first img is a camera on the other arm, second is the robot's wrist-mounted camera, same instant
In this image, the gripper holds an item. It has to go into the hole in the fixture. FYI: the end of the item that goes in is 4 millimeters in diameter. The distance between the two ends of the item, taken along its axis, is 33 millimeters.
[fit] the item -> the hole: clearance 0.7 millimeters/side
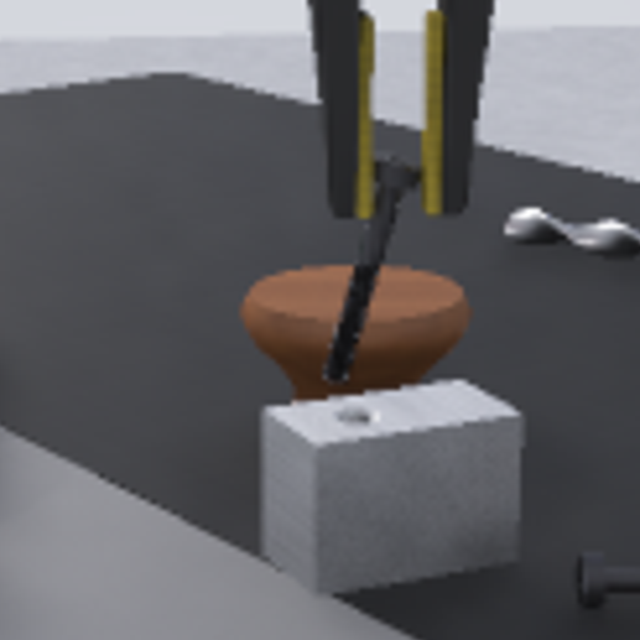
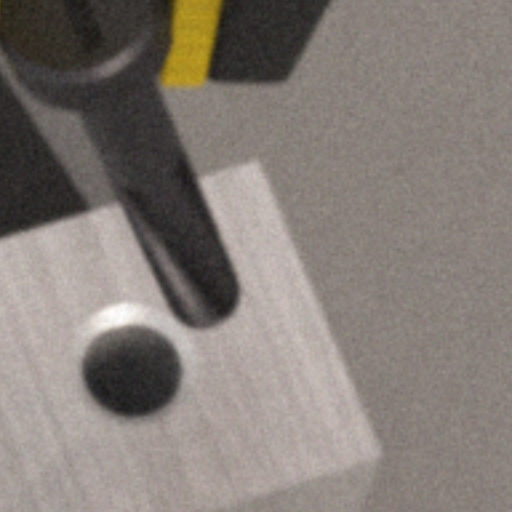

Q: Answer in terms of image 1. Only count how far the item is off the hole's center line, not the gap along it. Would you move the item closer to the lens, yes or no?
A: No

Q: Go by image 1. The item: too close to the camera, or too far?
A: Too close

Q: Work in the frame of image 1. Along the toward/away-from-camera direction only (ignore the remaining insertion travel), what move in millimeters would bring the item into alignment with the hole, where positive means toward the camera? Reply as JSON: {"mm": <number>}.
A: {"mm": -1.8}

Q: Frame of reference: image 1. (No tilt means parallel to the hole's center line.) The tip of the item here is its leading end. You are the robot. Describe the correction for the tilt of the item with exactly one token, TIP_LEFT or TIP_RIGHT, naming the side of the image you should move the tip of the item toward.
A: TIP_RIGHT

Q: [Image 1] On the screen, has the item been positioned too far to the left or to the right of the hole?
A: It has been positioned too far to the left.

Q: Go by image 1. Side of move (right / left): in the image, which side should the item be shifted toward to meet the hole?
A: Right
